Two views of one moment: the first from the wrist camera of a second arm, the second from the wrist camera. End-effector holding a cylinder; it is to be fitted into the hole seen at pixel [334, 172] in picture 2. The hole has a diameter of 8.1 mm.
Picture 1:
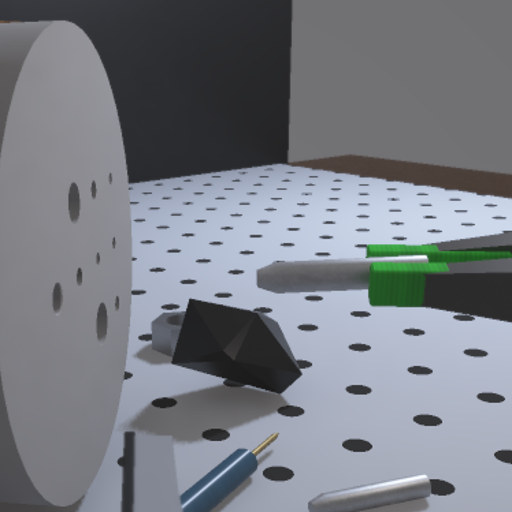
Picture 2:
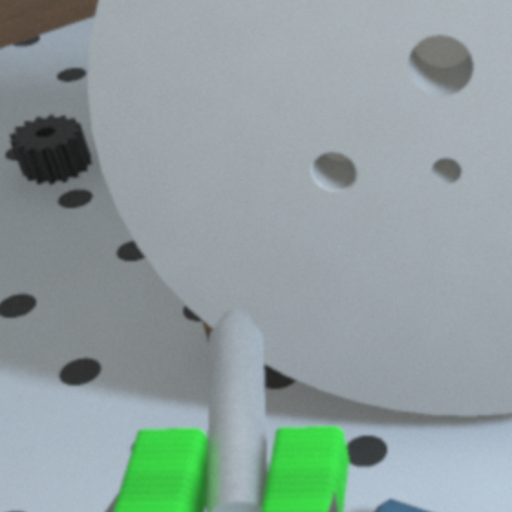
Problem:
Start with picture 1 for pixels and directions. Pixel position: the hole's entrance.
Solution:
[57, 299]

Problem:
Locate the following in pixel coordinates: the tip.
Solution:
[257, 278]

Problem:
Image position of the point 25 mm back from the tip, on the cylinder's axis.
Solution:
[364, 273]

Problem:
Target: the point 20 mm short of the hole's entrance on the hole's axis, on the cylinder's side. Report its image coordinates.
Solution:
[132, 300]

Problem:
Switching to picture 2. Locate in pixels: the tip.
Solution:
[235, 320]

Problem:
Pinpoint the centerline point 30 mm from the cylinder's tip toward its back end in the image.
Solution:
[237, 467]

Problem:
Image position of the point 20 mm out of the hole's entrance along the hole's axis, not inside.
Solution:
[322, 236]

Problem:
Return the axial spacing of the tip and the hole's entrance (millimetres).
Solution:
53 mm

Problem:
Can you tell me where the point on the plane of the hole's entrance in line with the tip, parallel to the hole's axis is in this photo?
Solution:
[282, 131]

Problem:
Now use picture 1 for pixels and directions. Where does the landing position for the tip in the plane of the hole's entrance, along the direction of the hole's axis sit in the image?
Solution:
[45, 275]

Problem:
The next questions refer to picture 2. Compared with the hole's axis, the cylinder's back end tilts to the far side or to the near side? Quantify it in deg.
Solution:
Near side, 4 degrees

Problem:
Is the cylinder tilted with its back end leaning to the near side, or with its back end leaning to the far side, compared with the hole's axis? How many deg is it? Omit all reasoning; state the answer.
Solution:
Near side, 4 degrees

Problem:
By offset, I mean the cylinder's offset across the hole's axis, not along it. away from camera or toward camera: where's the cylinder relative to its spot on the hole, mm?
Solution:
toward camera, 6 mm

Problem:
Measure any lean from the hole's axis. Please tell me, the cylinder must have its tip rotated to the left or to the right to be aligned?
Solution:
To the right.

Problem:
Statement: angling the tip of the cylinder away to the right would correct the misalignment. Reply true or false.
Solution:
true
